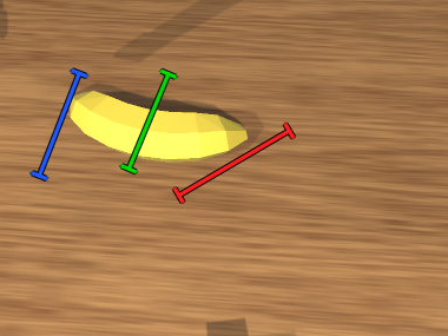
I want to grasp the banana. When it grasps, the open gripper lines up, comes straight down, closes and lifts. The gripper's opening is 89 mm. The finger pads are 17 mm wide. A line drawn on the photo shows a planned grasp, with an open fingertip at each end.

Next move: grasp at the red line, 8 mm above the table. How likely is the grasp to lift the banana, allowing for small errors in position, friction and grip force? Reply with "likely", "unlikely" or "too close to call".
unlikely
